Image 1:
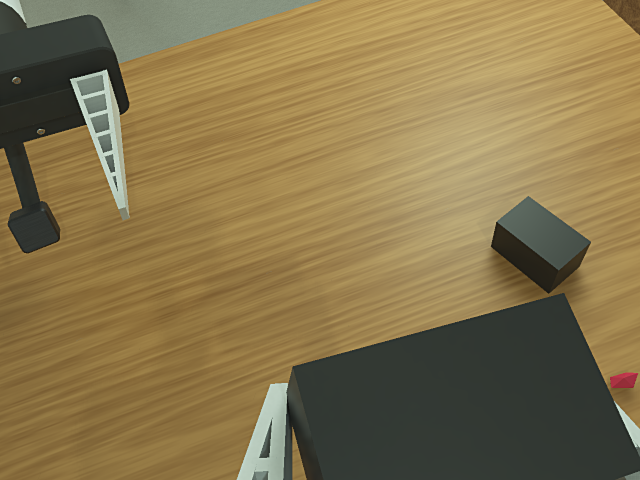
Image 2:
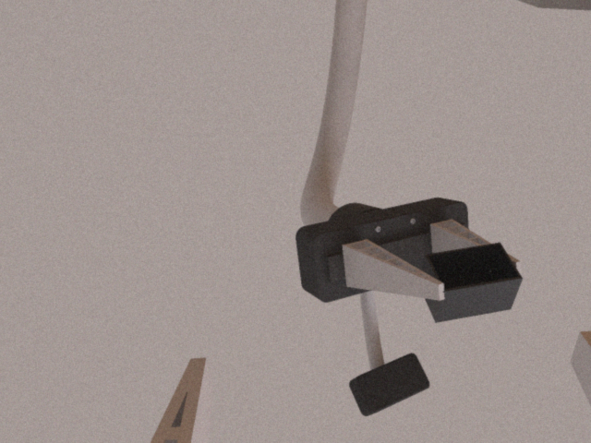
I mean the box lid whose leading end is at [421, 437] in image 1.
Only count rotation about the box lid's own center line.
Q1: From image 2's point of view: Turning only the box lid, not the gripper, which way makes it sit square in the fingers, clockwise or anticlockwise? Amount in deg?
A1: 13° anticlockwise

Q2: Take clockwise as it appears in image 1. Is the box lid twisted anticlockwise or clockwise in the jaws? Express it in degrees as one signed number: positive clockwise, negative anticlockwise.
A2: -13
